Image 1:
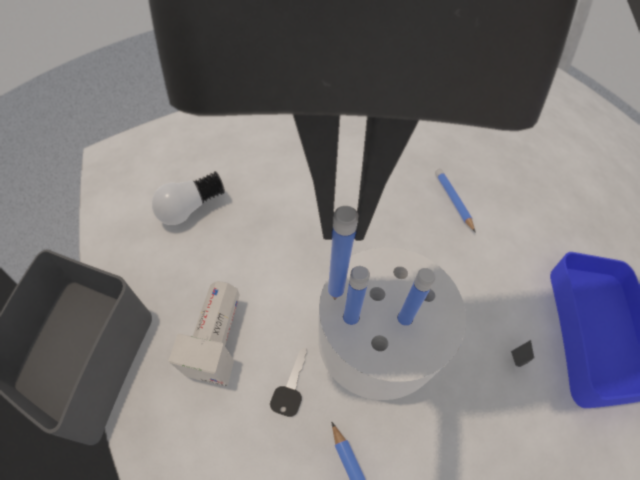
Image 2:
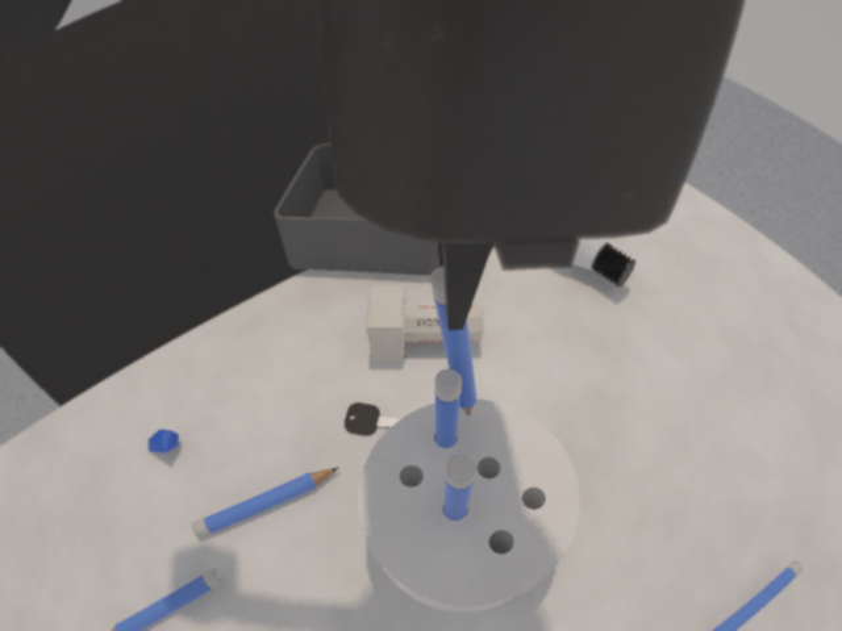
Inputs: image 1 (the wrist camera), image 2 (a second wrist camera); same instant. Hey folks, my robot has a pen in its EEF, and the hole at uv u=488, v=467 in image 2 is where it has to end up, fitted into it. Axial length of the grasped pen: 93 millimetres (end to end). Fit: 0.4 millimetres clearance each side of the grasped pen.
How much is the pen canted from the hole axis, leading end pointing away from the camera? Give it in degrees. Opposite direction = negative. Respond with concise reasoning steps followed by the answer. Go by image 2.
Leading end at (468, 414)
50 mm back along its center line: (459, 355)
If it were straight, that would be at (476, 352)
The difference has a component of 5.0 px closer to the camera
At about 2.14 px/mm, that's 5.0 / 2.14 = 2.3 mm
Its top leans asin(2.3 / 50) = 3° that way, so its leading end points farther from the camera
Final answer: +3
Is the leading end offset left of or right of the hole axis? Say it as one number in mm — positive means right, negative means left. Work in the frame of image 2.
-13.8
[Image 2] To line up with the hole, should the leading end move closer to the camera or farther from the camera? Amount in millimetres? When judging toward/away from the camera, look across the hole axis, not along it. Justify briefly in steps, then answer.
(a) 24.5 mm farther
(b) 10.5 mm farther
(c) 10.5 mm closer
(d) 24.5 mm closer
Image 2: leading end at (468, 414), hole at (488, 467)
Image 1: leading end at (334, 299), hole at (377, 293)
Let g be the gap along the axis, d the offset away from image 2's camera, and s the offset to the right in image 2
s ≈ -13.8 mm
In image 2 it looks 21.5 mm out along the axis: 0.38 g + 0.92 d + 0.08 s = 21.5
In image 1 it looks -11.3 mm out along the axis: 0.52 g + 0.02 d + 0.86 s = -11.3
Solving: g = 0.1 mm, d = 24.5 mm
Final answer: d
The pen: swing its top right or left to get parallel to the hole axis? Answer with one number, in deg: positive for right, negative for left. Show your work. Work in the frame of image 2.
Leading end at (468, 414)
50 mm back along its center line: (459, 355)
If it were straight, that would be at (476, 352)
The difference has a component of 16.7 px left
At about 2.64 px/mm, that's 16.7 / 2.64 = 6.3 mm
Its top leans asin(6.3 / 50) = 7° that way, so its leading end points right
Final answer: +7
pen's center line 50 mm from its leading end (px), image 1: (339, 263)
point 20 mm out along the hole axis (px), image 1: (382, 277)
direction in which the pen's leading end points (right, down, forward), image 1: [-0.02, 0.51, 0.86]
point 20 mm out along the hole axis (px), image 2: (494, 450)
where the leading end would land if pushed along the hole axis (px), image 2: (468, 415)
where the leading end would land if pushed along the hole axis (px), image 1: (334, 299)
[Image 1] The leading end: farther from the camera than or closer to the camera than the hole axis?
closer
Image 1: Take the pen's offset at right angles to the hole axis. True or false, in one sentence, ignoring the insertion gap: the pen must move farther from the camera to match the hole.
True, it must move farther from the camera.
